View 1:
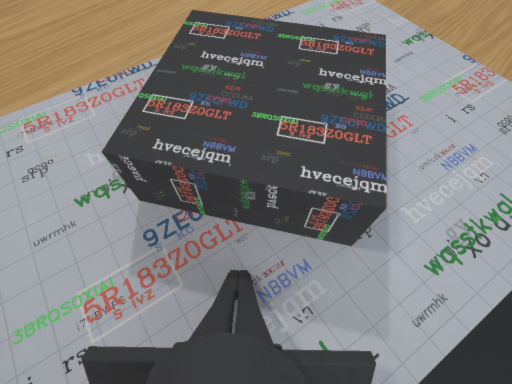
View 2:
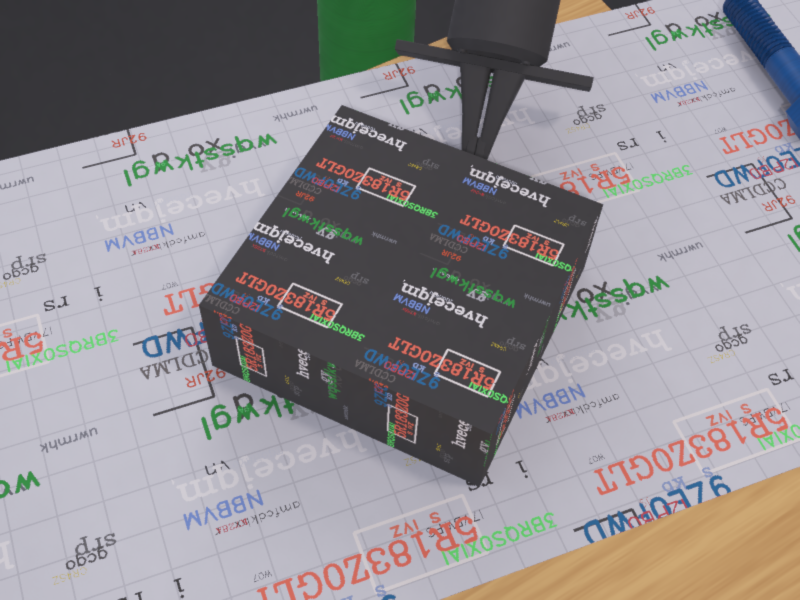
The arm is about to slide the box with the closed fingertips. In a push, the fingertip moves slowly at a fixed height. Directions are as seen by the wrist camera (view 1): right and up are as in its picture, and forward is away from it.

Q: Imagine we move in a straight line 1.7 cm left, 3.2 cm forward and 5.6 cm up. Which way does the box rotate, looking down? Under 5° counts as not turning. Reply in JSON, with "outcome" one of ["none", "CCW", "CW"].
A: {"outcome": "CW"}

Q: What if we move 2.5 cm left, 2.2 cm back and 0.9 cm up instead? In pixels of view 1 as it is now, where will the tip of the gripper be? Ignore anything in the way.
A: (185, 270)
